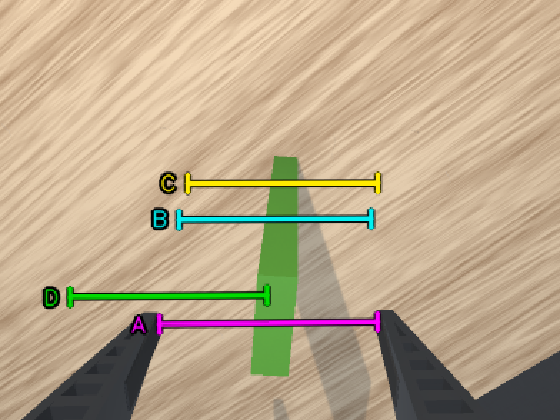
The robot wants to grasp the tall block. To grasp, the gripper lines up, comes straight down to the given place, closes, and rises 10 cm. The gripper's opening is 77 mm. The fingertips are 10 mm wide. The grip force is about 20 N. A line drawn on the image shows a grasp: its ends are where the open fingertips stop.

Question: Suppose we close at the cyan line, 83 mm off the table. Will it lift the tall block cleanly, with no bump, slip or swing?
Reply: Yes
